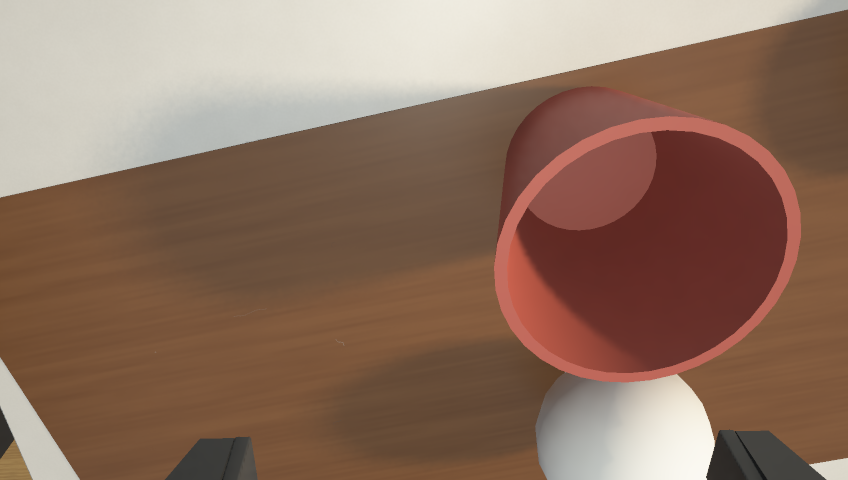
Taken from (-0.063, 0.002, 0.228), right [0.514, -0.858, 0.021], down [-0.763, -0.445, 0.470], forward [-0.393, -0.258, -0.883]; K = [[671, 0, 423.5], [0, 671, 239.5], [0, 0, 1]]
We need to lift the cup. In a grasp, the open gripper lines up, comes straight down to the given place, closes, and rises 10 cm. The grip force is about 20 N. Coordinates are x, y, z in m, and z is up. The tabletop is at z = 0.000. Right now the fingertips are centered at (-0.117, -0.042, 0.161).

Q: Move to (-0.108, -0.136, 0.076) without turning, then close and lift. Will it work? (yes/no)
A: no
